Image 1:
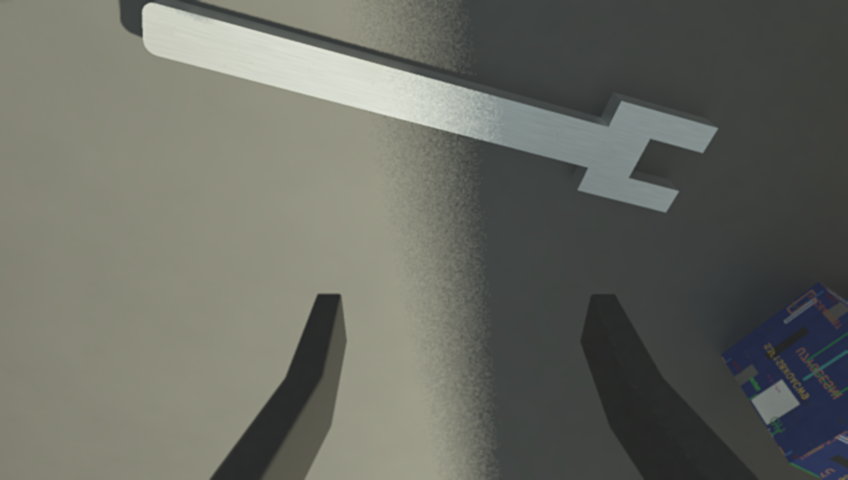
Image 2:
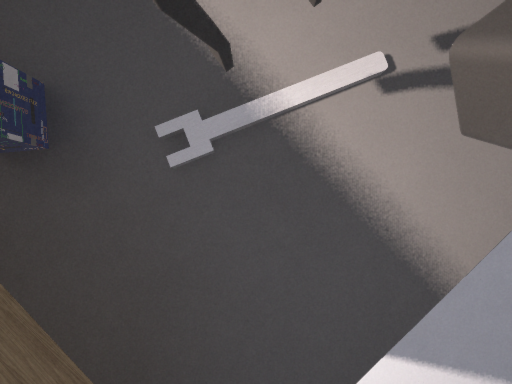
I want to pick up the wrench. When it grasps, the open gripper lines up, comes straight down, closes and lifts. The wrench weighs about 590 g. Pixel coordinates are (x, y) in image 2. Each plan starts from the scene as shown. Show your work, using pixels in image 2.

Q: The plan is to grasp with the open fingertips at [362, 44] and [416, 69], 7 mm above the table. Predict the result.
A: Way in: clear.
The fingers overlap it by 5 mm from their tips.
They only catch its edge, so the first finger pushes it aside.
Answer: A finger catches its edge, and pushes it aside.

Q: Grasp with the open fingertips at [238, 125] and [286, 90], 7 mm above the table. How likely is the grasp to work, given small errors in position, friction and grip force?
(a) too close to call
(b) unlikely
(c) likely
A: Way in: a finger hits the wrench at [286, 87].
Answer: b

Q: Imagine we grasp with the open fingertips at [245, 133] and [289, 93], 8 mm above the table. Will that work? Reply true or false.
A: Way in: a finger hits the wrench at [285, 87].
Answer: false

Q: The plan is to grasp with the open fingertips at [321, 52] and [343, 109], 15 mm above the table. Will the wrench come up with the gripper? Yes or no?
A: Way in: clear.
Between the pads: nothing. They close 3 mm short of it.
Answer: No

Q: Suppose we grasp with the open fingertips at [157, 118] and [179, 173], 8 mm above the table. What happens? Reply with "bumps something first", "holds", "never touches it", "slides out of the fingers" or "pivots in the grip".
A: Way in: clear.
The fingers overlap it by 4 mm from their tips.
Width at the pads: 46 mm
Once gripped, the pads press on it head-on.
Weight: about 590 g
Center of mass: [264, 108], 110 mm horizontally from the middle of where it's gripped
That's more twist than the pads can resist.
Answer: pivots in the grip

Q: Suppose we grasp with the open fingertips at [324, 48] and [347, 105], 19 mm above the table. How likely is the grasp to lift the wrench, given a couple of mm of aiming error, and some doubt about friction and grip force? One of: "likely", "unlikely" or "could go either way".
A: Way in: clear.
Between the pads: nothing. They close 7 mm short of it.
Answer: unlikely

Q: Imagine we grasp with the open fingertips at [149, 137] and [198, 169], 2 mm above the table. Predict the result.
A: Way in: clear.
The fingers overlap it by 10 mm from their tips.
Width at the pads: 45 mm
Once gripped, the pads press on it about 20° from head-on.
Weight: about 590 g
Center of mass: [264, 108], 104 mm horizontally from the middle of where it's gripped
That's more twist than the pads can resist.
Answer: It swings in the fingers, since they grip too far from its center of mass.

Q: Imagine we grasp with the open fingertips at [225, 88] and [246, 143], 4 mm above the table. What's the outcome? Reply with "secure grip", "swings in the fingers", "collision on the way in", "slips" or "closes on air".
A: Way in: clear.
The fingers overlap it by 8 mm from their tips.
Width at the pads: 20 mm
Once gripped, the pads press on it head-on.
Weight: about 590 g
Center of mass: [264, 108], 32 mm horizontally from the middle of where it's gripped
The pads can hold that.
Answer: secure grip
